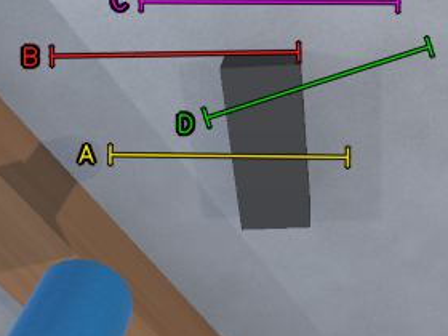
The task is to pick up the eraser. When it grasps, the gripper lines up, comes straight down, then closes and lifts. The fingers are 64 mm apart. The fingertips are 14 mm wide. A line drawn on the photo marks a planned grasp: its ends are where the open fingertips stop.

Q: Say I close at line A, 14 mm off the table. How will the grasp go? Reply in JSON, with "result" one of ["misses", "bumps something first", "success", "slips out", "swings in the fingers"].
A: {"result": "misses"}
